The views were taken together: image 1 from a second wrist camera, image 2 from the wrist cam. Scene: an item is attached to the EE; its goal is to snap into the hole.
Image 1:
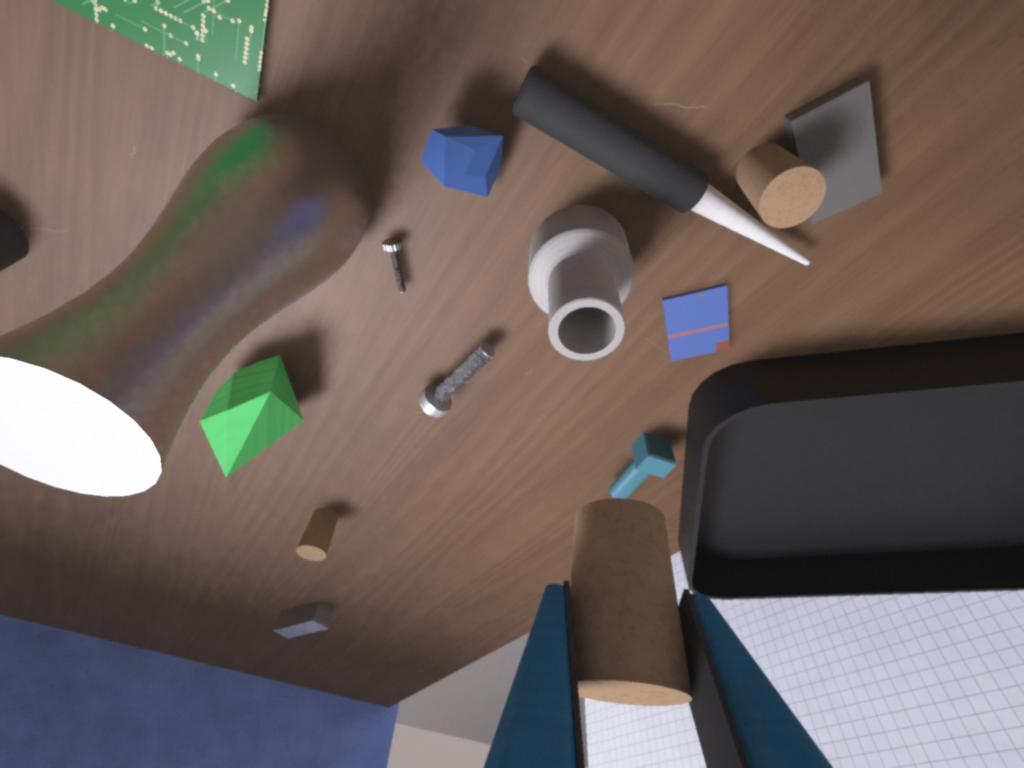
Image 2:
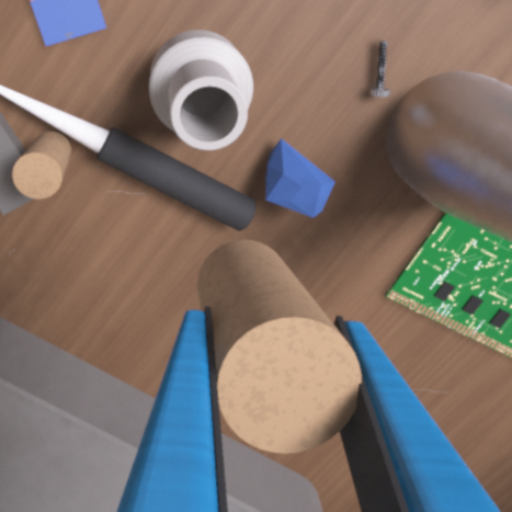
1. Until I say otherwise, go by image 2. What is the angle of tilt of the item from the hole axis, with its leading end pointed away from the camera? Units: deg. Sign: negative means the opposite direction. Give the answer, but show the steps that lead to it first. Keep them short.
Leading end at (242, 283)
20 mm back along its center line: (275, 354)
If it were straight, that would be at (265, 372)
The difference has a component of 14.4 px nearer to the camera
At about 6.34 px/mm, that's 14.4 / 6.34 = 2.3 mm
Its back end leans asin(2.3 / 20) = 7° that way, so its leading end points further from the camera
So: 7
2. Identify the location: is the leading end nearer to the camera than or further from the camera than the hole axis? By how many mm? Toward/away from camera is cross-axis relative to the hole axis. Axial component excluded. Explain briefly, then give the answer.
Image 2: leading end at (242, 283), hole at (209, 114)
Image 1: leading end at (619, 519), hole at (586, 331)
Let g be the gap along the axis, d the offset away from image 2's camera, and s the offset to the right in image 2
s ≈ -2.8 mm
In image 2 it looks 29.1 mm out along the axis: 0.3 g + 0.95 d + 0.03 s = 29.1
In image 1 it looks 33.6 mm out along the axis: 0.58 g - 0.81 d + 0.09 s = 33.6
Solving: g = 70.3 mm, d = 8.5 mm
So: 8.5 mm further
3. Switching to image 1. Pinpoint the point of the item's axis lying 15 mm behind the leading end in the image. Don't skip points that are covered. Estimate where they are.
(622, 608)
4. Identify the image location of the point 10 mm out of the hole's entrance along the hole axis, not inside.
(589, 352)
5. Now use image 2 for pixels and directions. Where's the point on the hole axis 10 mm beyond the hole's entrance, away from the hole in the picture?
(212, 124)
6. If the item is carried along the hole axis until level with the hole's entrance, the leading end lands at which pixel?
(207, 143)
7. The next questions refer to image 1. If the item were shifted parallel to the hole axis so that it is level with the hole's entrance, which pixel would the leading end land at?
(590, 305)
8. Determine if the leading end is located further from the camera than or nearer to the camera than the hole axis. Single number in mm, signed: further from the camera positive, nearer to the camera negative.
-8.8
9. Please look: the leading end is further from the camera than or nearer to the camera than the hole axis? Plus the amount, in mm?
8.8 mm nearer
